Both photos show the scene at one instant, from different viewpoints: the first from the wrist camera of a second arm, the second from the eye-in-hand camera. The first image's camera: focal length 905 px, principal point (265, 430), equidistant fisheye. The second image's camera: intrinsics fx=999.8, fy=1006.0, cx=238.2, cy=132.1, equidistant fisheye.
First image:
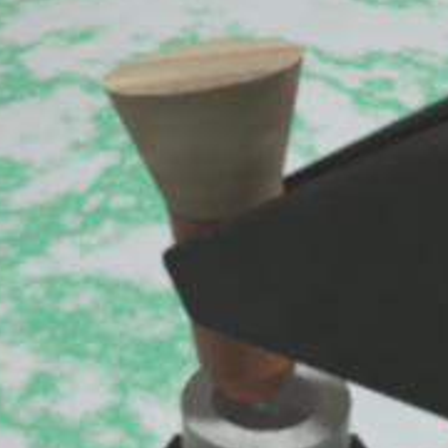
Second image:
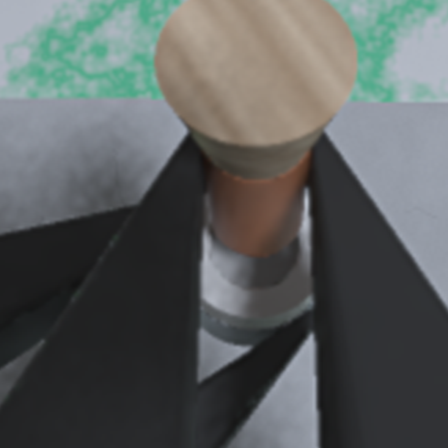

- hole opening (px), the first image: (265, 397)
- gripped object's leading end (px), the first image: (255, 389)
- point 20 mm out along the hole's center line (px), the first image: (265, 282)
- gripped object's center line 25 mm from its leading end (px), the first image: (231, 241)
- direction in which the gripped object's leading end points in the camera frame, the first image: [0.13, 0.78, 0.61]
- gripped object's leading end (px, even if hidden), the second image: (256, 230)
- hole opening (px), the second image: (255, 243)
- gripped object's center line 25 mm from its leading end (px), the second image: (256, 156)
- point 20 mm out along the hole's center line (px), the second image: (261, 202)
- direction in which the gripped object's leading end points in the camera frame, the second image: [0.02, 0.51, 0.86]
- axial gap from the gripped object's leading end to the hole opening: 0.6 mm
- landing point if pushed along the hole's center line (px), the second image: (256, 231)
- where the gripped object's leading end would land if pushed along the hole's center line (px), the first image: (255, 392)
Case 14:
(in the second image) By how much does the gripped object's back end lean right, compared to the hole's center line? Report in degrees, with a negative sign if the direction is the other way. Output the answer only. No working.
-4
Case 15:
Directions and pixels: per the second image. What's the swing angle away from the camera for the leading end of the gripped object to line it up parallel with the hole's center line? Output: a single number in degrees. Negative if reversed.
6
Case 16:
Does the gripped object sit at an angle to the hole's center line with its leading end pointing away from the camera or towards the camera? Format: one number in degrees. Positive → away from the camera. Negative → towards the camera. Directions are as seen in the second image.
-6
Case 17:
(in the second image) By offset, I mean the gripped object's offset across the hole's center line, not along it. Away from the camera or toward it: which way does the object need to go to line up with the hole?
toward
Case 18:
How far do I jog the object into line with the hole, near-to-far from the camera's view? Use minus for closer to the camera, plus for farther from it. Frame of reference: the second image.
-2.1 mm
